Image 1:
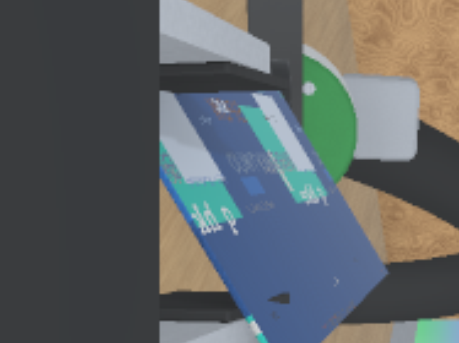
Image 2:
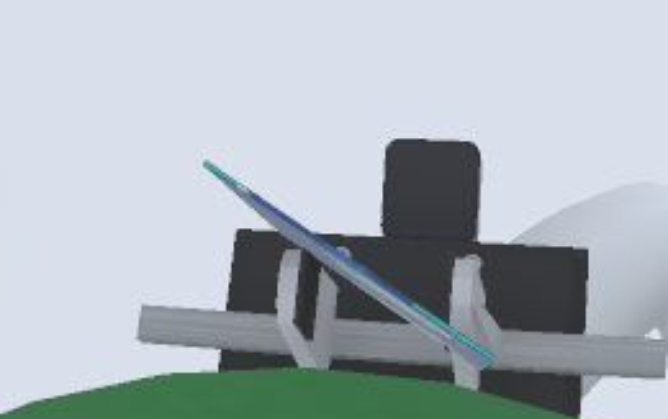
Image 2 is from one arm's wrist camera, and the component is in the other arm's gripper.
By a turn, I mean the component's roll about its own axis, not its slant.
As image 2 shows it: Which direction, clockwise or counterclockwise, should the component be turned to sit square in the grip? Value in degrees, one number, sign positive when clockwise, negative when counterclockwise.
-30

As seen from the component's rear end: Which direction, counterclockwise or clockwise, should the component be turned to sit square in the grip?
clockwise

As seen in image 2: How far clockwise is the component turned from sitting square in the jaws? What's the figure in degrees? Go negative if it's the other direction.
30

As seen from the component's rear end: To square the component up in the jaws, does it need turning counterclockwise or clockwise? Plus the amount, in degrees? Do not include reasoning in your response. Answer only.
clockwise, 30°
